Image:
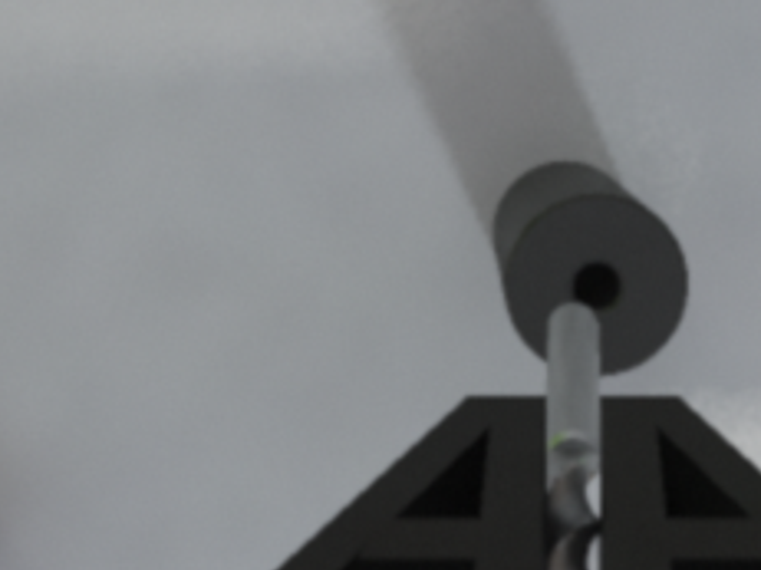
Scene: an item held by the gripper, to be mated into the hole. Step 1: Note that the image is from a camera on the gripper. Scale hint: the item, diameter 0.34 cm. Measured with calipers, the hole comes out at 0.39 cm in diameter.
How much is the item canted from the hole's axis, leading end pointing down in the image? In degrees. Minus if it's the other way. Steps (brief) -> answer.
Leading end at (572, 325)
30 mm back along its center line: (572, 508)
If it were straight, that would be at (613, 418)
The difference has a component of 91.7 px down in the image
At about 18.74 px/mm, that's 91.7 / 18.74 = 4.9 mm
Its tail end leans asin(4.9 / 30) = 9° that way, so its leading end points up in the image
Answer: -9
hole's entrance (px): (597, 286)
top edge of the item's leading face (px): (572, 301)
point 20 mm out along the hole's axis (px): (621, 326)
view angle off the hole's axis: 9 deg
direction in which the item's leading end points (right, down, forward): [0.00, -0.31, 0.95]
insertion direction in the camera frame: [-0.07, -0.15, 0.99]
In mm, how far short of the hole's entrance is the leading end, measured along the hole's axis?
Hard to tell when looking along the axis: probably 11 to 26 mm. A side view would settle it.
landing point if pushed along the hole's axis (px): (555, 284)
